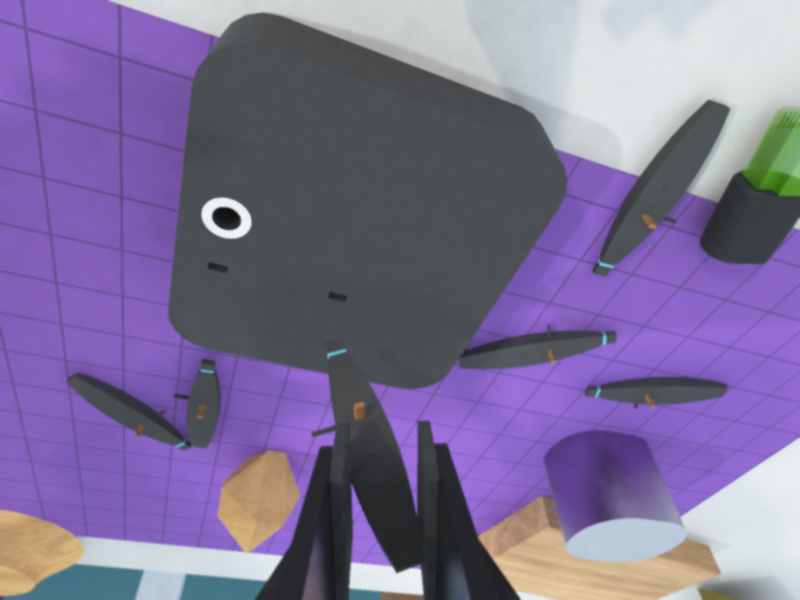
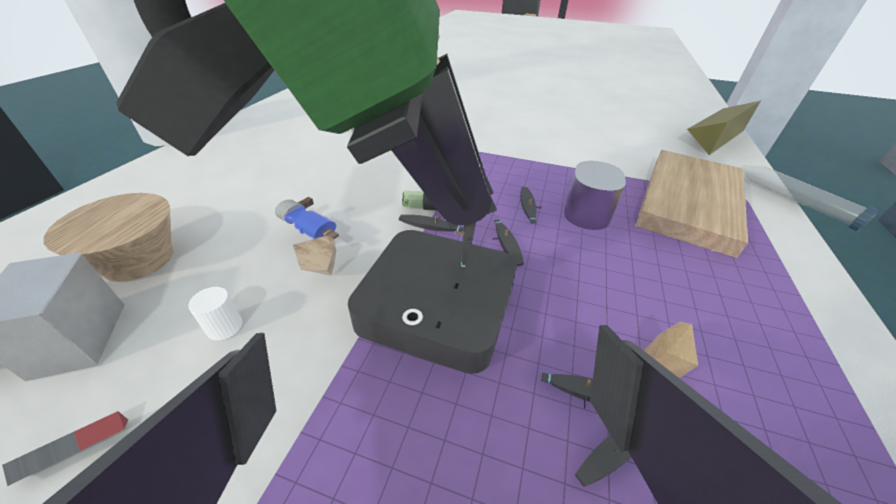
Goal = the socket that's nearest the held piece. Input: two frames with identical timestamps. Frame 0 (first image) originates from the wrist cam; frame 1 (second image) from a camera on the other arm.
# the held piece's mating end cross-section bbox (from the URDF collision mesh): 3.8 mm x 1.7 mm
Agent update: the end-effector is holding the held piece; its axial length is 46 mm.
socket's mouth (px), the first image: (337, 297)
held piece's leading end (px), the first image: (333, 342)
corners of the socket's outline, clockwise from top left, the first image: (329, 291), (347, 296), (345, 302), (327, 298)
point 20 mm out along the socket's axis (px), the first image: (332, 365)
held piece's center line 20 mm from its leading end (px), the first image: (361, 424)
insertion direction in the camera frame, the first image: [-0.04, -0.68, 0.74]
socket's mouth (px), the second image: (456, 285)
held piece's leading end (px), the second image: (462, 270)
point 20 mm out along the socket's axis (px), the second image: (458, 257)
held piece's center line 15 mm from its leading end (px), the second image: (466, 242)
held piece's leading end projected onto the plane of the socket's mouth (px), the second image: (460, 286)
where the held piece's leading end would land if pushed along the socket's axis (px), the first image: (336, 304)
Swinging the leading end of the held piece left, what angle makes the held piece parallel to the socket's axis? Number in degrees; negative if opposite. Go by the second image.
-5
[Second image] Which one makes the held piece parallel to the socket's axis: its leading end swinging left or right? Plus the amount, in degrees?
5 deg right
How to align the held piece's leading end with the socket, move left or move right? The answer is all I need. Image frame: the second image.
left
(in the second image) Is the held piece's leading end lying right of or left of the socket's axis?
right
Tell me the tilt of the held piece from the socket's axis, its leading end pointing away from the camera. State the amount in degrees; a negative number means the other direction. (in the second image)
-18
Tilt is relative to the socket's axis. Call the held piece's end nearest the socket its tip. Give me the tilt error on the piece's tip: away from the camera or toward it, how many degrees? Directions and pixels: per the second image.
Toward the camera, 18°
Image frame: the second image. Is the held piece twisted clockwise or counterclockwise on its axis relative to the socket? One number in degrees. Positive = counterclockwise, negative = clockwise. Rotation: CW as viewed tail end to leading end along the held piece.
20
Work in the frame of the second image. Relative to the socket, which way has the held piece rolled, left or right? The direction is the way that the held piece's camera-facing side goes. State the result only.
right
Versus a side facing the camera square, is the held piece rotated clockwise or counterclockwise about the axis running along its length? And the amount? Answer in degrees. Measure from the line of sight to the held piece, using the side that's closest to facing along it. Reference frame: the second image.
Hard to tell from this view: probably between 1 deg clockwise and 42 deg counterclockwise. A closer look or another angle would help.
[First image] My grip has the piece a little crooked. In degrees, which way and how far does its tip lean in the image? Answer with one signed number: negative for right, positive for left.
19°
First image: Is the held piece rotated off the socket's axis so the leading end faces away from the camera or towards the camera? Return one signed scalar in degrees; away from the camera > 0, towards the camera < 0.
-4
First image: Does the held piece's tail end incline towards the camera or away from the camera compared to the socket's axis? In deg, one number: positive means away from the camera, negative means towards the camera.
4
